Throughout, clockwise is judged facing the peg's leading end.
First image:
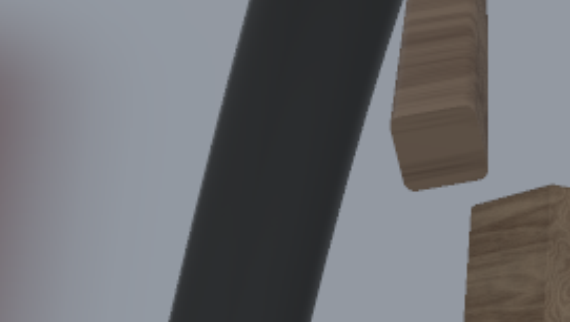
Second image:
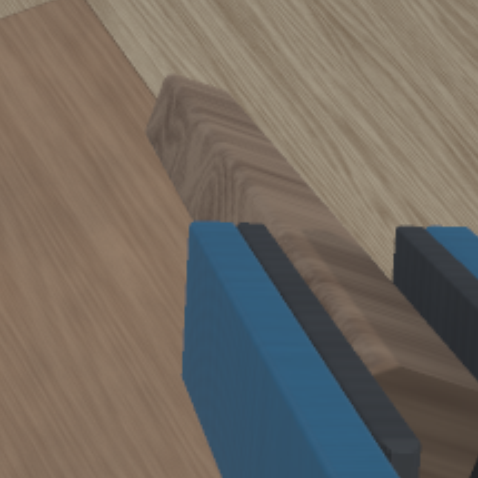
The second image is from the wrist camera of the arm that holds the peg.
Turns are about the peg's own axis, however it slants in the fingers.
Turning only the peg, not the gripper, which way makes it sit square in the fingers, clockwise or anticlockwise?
clockwise
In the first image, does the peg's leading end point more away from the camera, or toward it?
toward
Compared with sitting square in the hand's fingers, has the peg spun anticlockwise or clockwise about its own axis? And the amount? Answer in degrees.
17° anticlockwise
